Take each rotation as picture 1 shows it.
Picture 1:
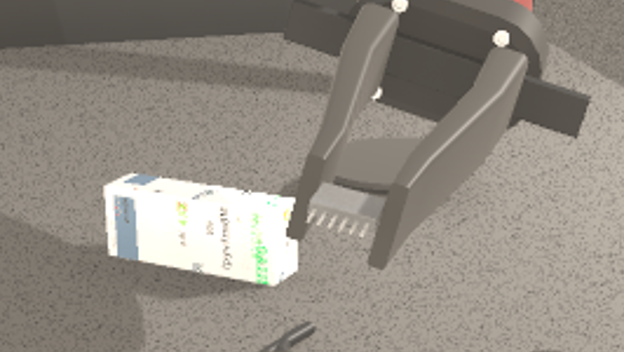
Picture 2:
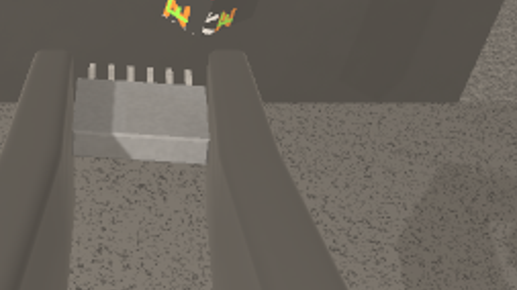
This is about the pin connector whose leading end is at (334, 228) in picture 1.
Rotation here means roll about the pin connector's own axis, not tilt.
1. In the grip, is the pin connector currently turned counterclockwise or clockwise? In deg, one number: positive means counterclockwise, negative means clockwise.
4

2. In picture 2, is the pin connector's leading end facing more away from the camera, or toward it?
away
